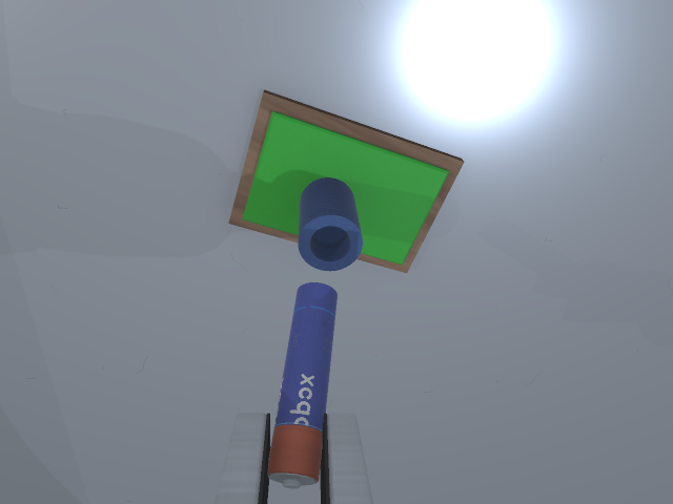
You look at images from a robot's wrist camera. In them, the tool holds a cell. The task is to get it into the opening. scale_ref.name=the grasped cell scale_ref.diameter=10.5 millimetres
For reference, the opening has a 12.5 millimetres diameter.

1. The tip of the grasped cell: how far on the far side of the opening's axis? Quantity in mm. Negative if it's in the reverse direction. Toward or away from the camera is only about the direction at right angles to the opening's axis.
0.0
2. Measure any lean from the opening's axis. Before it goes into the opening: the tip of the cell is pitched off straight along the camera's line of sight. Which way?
Toward the lens
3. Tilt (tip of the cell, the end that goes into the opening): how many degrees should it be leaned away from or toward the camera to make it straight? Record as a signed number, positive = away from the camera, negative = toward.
21°
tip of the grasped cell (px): [317, 292]
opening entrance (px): [330, 244]
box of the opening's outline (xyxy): [309, 226, 350, 261]
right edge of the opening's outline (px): [350, 243]
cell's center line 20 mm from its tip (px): [307, 365]
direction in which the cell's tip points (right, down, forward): [0.09, -0.79, 0.61]
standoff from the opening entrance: 24.5 mm
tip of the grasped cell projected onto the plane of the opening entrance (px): [316, 244]
